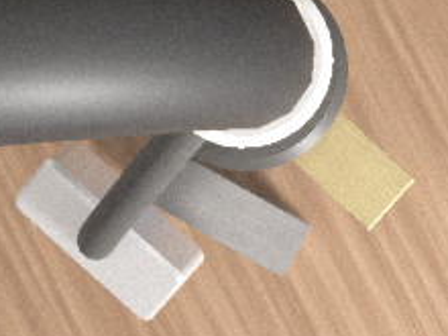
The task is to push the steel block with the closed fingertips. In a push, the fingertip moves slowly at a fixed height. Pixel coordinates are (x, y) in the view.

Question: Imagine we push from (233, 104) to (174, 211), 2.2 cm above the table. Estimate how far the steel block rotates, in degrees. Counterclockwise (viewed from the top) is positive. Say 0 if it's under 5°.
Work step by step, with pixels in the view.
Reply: In the view, it goes mostly down.
The center of mass is at (227, 210).
The push's line passes left of the center of mass.
Pushing down, left of the center of mass, turns it counterclockwise.
Answer: 38
